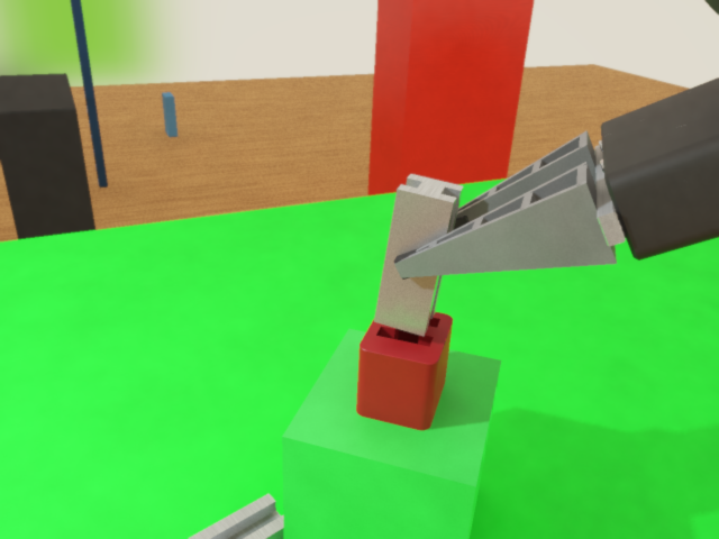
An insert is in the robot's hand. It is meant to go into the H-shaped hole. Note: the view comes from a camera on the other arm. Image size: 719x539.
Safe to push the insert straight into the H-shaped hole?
No. Tilt the insert's top 5° to the left, pivoting on its leading end. Move the insert 2.3 mm to the right and 0.6 mm away from the viewer. Then slide it straight in.
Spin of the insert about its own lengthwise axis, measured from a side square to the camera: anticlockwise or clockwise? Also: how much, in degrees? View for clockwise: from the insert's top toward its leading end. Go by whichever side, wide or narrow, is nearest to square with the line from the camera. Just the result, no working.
clockwise, 9°
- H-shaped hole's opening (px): [409, 326]
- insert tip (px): [405, 317]
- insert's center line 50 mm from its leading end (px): [423, 224]
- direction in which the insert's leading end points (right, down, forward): [-0.14, 0.88, 0.45]
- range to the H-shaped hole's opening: 32.1 cm
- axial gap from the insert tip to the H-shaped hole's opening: 5.8 mm
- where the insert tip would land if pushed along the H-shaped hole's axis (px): [404, 327]
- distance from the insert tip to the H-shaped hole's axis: 2.4 mm
